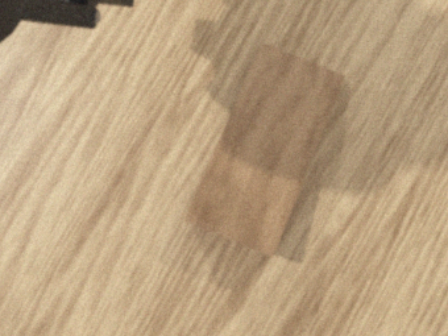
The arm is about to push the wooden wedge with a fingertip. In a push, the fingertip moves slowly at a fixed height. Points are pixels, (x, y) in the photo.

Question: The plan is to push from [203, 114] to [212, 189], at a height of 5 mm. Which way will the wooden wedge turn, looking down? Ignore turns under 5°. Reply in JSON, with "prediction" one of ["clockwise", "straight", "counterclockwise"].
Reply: {"prediction": "counterclockwise"}
